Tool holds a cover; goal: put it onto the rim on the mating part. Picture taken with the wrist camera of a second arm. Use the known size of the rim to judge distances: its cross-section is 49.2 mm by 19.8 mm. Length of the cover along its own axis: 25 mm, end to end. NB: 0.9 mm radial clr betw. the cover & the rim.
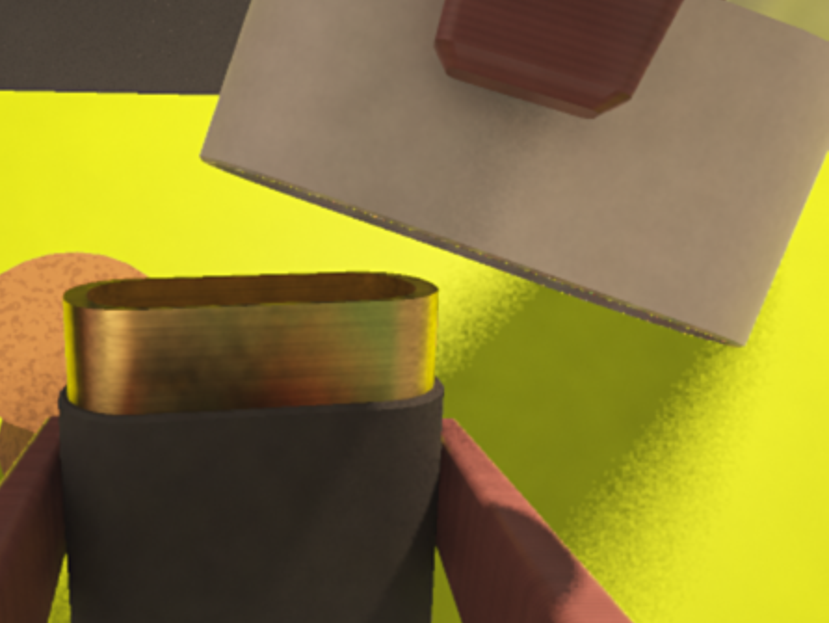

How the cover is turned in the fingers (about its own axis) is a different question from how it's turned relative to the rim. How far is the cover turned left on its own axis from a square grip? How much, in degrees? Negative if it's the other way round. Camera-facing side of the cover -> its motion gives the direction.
-13
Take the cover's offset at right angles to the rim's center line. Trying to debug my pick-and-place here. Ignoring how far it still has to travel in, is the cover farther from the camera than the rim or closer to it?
Closer
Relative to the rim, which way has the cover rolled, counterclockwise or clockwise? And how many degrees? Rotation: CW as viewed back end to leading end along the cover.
9° clockwise
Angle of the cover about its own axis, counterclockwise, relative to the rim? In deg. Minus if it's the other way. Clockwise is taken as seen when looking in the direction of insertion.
-9
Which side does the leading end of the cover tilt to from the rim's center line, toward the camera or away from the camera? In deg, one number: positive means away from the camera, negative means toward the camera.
-9
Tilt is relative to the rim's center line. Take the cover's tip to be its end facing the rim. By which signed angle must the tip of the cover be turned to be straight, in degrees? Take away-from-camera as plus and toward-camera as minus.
+9°
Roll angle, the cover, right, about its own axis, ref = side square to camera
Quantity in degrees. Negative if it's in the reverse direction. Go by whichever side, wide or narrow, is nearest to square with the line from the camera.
+16
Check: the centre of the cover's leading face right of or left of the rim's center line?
right
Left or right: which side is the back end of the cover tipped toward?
Right
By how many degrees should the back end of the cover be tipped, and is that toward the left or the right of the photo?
19°, toward the left.
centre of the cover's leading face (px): [460, 252]
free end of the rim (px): [252, 288]
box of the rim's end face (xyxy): [64, 270, 436, 310]
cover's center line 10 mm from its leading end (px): [498, 153]
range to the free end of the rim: 10.8 cm
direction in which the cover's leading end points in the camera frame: [-0.33, 0.94, 0.11]
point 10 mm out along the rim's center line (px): [252, 212]
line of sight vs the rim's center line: 78°
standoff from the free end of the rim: 9.3 mm
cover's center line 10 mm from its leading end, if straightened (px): [466, 147]
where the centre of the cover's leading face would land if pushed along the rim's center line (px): [455, 345]
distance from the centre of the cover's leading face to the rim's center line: 33.6 mm
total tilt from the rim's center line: 21°
